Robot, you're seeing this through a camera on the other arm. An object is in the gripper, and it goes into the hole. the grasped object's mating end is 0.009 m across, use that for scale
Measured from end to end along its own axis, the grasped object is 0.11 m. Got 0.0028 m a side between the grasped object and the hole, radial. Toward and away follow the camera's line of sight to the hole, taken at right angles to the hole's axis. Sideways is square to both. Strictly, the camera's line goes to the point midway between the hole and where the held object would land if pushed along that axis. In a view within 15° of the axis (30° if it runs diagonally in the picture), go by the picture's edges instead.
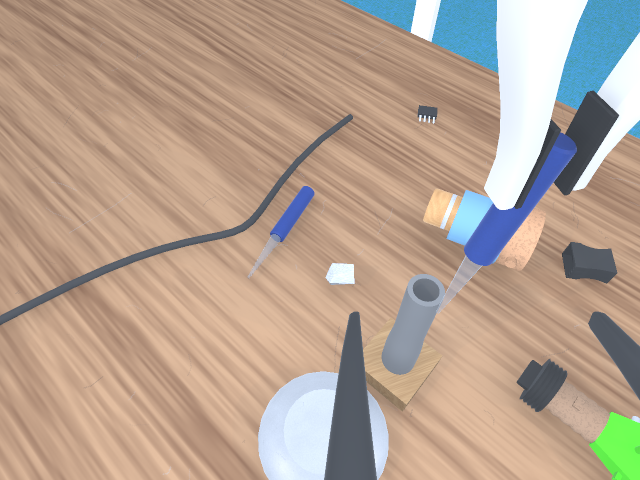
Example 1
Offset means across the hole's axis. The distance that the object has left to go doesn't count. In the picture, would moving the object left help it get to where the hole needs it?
Yes

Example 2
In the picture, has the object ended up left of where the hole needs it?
No

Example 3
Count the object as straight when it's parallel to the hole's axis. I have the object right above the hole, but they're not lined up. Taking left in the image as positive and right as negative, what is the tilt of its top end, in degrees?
-6°

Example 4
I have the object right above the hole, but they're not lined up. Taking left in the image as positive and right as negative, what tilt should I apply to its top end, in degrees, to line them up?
6°

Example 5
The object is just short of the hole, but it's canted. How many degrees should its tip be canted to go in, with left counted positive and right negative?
-6°

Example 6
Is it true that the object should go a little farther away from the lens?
Yes

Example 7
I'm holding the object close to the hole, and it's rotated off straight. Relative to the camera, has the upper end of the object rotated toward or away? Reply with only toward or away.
away

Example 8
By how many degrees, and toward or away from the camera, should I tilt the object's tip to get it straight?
10 degrees, away from the camera.

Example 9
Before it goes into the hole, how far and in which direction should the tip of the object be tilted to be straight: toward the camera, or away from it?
10° away from the camera
